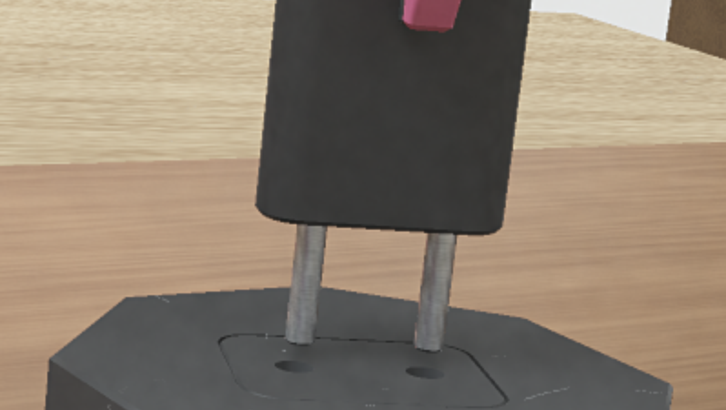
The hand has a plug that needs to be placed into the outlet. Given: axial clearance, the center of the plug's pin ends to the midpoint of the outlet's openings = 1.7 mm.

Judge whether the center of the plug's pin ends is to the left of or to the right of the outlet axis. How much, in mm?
right, 0.2 mm
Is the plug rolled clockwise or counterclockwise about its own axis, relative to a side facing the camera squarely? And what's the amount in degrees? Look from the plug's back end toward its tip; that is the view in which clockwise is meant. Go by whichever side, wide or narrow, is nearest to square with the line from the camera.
counterclockwise, 13°
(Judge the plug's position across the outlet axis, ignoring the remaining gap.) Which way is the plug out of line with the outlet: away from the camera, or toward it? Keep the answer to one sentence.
It is out of line away from the camera.
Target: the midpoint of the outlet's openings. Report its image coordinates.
(360, 369)
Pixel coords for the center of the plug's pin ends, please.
(364, 345)
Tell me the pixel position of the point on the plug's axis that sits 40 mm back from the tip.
(395, 72)
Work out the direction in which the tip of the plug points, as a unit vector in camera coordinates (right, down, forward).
[-0.10, 0.96, 0.24]
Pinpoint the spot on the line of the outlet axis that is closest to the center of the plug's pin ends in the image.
(361, 358)
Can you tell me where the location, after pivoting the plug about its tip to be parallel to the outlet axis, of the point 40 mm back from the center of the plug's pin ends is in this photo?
(395, 72)
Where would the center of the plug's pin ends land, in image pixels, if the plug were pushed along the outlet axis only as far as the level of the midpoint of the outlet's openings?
(363, 357)
